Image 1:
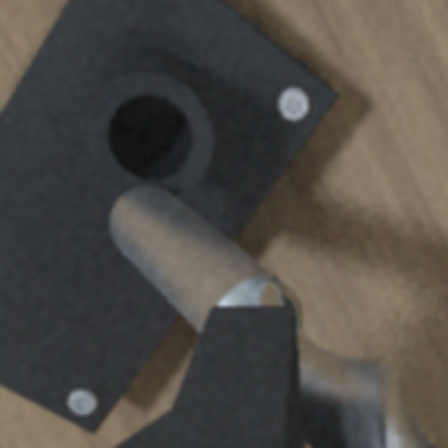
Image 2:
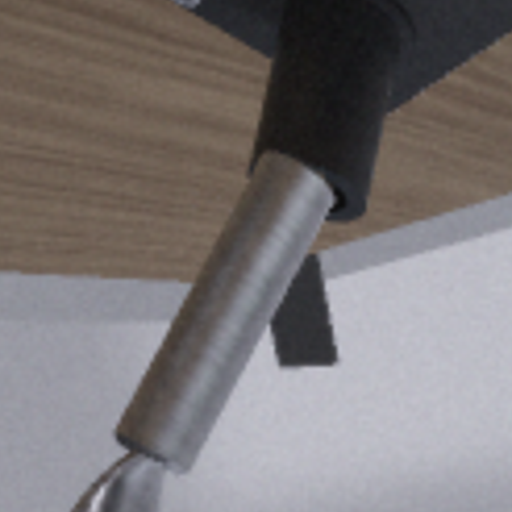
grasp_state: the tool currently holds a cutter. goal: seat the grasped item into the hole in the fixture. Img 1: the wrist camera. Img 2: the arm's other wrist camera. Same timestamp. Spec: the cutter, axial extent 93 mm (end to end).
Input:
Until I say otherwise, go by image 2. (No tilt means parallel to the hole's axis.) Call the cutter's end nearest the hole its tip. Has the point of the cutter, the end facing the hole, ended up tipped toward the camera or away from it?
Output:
Toward the camera
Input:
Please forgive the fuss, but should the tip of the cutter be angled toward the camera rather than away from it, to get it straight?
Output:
No
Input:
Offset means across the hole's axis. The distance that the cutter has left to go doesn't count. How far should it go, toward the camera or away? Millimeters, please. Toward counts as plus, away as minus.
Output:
-10.5 mm
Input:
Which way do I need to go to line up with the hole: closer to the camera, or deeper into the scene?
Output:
Deeper into the scene.
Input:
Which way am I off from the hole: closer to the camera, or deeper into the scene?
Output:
Closer to the camera.
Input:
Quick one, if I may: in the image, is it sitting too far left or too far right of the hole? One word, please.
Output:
left
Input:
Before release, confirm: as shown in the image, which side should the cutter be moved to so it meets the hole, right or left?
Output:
Right
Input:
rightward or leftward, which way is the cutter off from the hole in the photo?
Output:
leftward
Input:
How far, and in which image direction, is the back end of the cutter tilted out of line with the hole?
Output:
15° to the left
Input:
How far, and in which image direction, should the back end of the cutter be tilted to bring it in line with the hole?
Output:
15° to the right
